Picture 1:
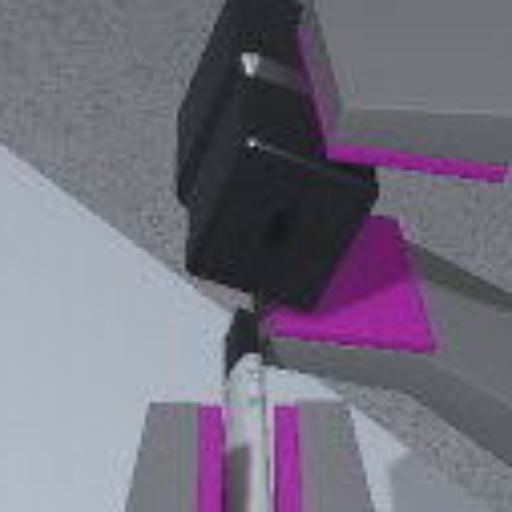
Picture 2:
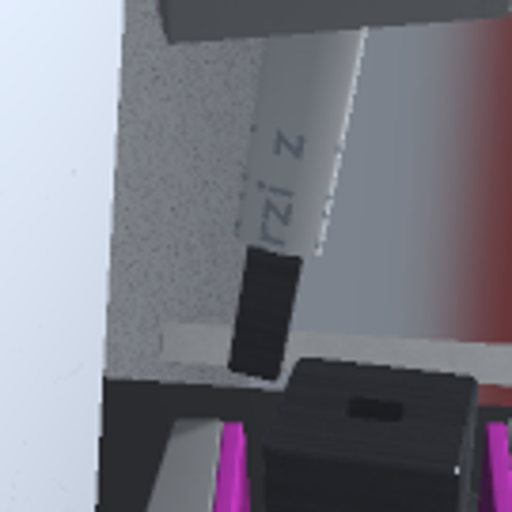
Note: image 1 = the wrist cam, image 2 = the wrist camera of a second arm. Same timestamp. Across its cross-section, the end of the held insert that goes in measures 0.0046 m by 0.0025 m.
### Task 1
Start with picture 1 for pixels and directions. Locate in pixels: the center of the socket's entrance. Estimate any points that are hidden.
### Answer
x=280, y=233
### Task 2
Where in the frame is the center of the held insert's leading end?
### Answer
x=240, y=327
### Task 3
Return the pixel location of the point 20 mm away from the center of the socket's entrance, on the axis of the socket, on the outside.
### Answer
x=287, y=356
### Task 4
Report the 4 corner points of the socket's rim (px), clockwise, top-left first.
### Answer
x=277, y=208, x=305, y=218, x=284, y=258, x=256, y=248
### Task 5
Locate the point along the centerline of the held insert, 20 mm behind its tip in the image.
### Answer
x=244, y=423
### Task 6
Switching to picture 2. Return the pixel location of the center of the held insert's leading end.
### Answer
x=254, y=370
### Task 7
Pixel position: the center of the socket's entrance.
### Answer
x=374, y=409
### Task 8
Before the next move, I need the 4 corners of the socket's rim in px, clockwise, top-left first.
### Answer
x=348, y=396, x=406, y=403, x=400, y=423, x=341, y=416
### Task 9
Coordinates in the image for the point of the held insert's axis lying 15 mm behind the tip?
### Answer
x=282, y=216
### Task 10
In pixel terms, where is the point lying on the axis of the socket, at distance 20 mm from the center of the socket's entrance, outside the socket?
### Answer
x=379, y=203
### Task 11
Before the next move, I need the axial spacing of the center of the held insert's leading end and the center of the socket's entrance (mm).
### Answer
2.8
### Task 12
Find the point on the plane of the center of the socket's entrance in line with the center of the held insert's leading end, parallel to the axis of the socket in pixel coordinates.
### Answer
x=255, y=395
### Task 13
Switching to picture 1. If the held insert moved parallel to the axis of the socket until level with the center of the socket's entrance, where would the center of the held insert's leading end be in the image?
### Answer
x=240, y=311
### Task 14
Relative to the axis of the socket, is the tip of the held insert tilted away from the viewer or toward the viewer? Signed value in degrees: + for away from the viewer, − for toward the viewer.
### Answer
+11
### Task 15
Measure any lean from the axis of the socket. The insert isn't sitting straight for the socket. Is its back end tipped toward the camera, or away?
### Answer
Toward
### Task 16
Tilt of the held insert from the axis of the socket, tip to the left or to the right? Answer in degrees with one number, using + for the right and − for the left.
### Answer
-1
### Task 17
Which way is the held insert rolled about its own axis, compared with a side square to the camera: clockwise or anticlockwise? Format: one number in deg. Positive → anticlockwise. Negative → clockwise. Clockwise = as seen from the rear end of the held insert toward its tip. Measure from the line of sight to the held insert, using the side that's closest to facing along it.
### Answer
-22
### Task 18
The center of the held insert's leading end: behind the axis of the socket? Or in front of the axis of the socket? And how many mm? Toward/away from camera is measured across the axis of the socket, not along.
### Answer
9.8 mm behind
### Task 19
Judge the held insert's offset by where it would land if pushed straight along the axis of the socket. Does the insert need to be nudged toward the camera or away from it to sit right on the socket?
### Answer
Toward it
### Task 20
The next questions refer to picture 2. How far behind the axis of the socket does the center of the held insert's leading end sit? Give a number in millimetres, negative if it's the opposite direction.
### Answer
+2.2
